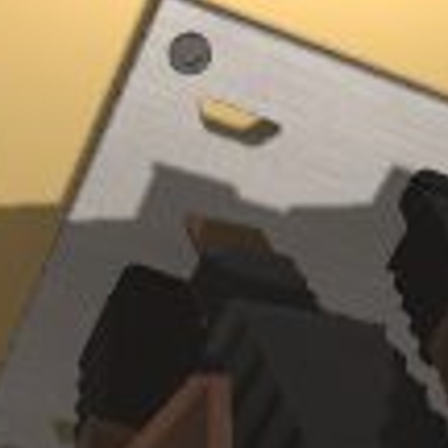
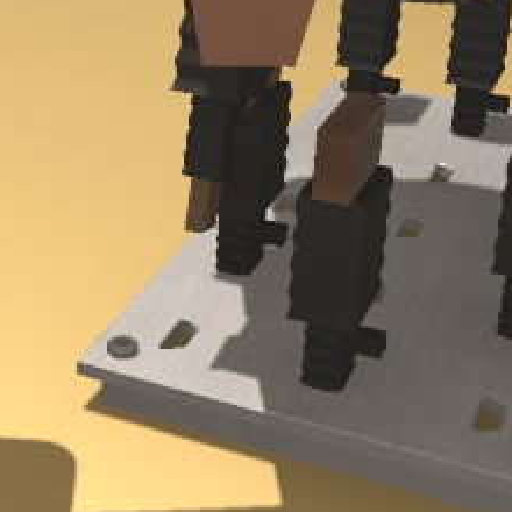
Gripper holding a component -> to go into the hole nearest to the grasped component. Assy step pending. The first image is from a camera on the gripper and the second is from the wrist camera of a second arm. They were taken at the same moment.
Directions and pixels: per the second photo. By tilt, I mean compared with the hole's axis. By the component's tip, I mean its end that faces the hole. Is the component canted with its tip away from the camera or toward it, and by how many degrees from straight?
Tip toward the camera, 14°

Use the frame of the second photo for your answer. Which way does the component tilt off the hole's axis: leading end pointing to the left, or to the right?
Left

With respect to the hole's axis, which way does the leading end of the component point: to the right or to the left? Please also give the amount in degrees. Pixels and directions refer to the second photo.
Left, 6 deg

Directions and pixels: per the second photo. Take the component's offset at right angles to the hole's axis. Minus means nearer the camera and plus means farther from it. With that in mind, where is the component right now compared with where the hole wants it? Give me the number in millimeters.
-3.2 mm

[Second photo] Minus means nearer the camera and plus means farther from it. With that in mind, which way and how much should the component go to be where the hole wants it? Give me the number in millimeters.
+3.2 mm

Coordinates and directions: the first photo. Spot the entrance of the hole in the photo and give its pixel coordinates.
(236, 125)

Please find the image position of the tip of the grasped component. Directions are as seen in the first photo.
(218, 230)

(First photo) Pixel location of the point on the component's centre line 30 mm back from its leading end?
(320, 421)

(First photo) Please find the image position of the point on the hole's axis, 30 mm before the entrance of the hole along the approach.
(257, 248)

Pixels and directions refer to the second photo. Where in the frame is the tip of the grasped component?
(201, 228)

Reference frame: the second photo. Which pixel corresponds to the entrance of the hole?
(180, 334)

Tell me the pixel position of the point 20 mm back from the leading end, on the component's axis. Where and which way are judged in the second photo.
(220, 100)

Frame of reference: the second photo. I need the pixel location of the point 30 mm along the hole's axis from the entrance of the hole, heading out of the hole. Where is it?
(187, 167)

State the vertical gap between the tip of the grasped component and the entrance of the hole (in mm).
21.3 mm

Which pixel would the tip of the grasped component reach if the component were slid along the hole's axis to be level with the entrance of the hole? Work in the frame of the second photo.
(196, 345)

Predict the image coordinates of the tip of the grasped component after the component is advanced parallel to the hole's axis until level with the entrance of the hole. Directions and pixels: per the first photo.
(208, 145)

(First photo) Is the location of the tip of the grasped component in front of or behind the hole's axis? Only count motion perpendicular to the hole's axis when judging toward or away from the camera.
Behind
